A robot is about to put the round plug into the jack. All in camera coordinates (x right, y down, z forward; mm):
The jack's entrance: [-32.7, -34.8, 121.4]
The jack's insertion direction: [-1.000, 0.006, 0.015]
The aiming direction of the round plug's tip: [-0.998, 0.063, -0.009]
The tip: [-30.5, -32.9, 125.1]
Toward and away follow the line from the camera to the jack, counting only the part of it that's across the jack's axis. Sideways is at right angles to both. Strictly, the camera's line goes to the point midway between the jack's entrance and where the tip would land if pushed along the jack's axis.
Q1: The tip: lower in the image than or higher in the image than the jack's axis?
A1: Lower
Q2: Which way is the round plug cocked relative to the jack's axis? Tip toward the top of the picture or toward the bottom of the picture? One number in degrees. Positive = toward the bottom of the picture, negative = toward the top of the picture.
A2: +3
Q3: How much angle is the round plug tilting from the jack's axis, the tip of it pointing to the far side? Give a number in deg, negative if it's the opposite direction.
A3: -2
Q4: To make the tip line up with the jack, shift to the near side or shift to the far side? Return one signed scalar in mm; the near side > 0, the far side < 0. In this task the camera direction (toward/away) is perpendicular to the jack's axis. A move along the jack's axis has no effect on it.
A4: +3.0
